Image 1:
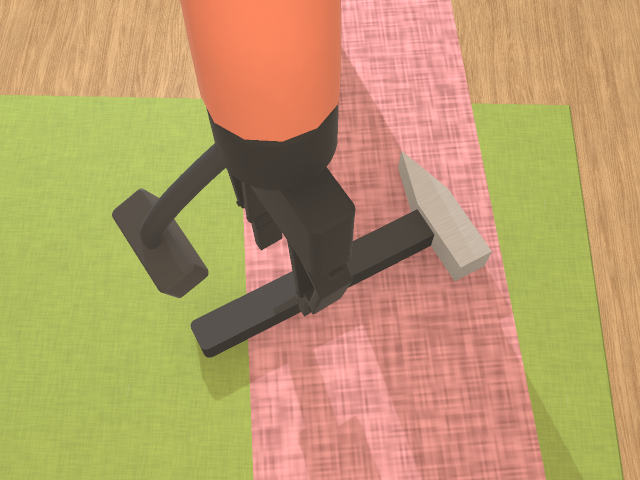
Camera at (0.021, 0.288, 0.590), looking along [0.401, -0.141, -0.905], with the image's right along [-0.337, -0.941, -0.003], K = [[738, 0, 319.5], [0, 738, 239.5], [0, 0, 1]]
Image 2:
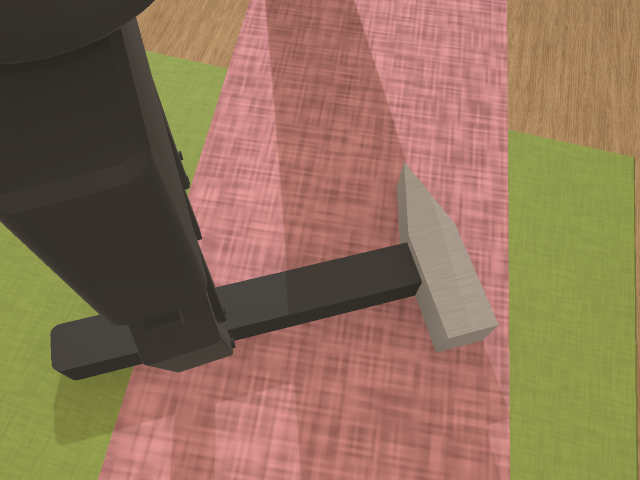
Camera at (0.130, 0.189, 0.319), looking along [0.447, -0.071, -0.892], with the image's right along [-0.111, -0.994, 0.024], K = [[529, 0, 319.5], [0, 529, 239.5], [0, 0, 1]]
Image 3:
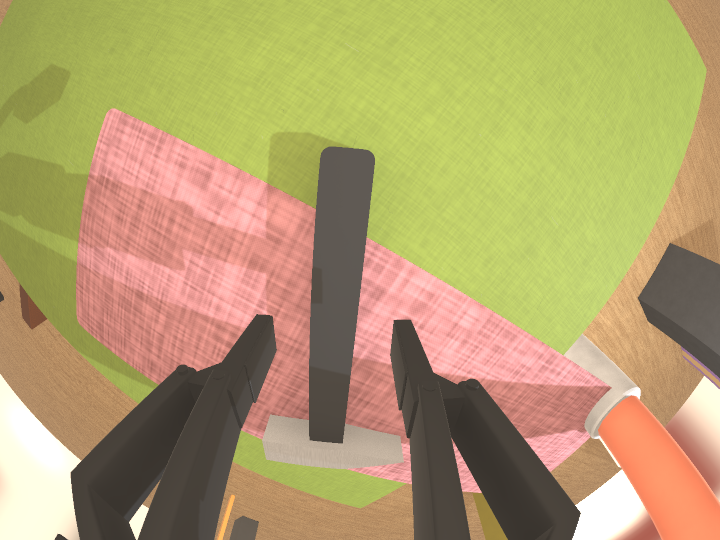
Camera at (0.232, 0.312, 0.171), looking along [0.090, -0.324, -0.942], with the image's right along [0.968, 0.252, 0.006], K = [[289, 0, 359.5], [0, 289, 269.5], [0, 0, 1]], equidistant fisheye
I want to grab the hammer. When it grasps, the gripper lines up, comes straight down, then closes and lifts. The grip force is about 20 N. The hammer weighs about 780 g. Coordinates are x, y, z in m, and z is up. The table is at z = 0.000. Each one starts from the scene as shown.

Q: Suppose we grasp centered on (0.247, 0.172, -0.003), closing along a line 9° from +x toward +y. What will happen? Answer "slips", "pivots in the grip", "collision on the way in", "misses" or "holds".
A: collision on the way in

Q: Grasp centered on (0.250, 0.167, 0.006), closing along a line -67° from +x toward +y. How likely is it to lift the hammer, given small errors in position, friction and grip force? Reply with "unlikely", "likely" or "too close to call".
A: unlikely
